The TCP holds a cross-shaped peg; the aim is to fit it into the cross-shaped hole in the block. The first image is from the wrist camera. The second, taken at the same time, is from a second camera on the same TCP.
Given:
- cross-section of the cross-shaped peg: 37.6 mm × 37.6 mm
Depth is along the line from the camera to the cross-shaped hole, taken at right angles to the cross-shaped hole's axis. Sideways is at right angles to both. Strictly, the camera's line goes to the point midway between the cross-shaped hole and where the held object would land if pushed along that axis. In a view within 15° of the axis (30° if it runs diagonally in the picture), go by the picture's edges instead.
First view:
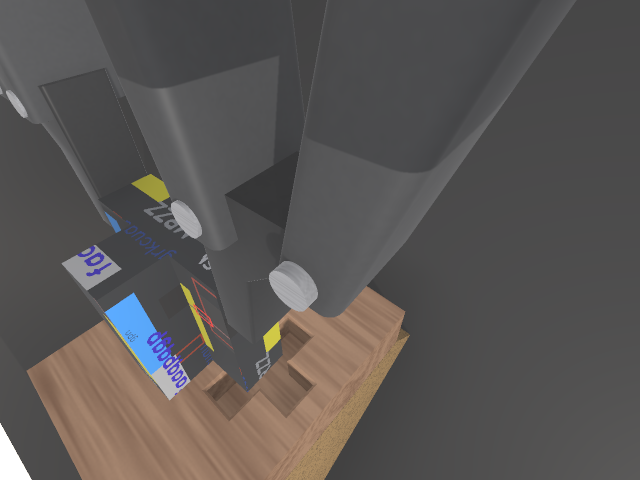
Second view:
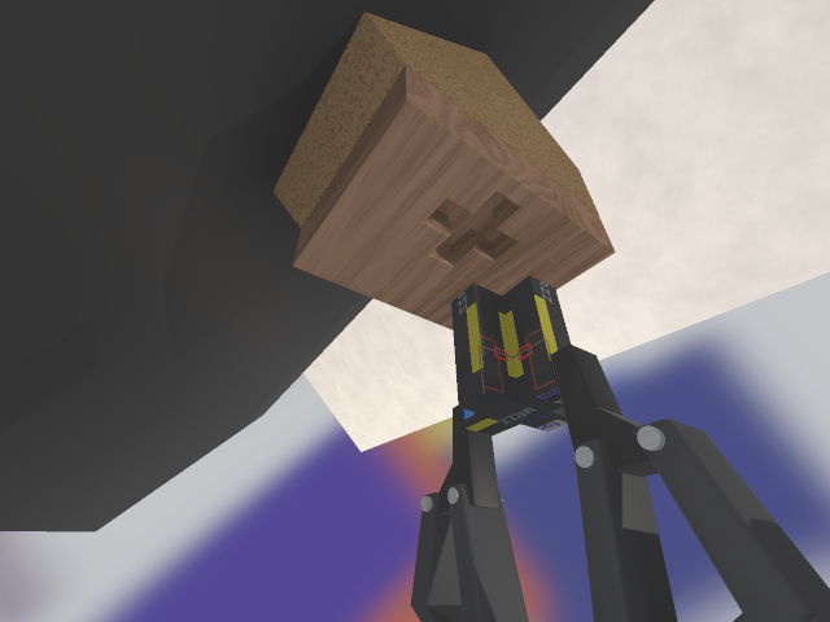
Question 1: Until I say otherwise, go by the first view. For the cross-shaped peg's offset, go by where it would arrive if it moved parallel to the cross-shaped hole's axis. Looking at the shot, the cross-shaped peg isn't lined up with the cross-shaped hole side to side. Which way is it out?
Left
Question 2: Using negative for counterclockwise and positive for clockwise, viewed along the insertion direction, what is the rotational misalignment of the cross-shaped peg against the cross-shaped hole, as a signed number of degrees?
-3°
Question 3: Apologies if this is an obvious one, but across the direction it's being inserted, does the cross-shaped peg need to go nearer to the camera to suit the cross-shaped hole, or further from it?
further
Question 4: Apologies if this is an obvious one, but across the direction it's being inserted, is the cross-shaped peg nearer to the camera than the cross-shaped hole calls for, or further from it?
nearer
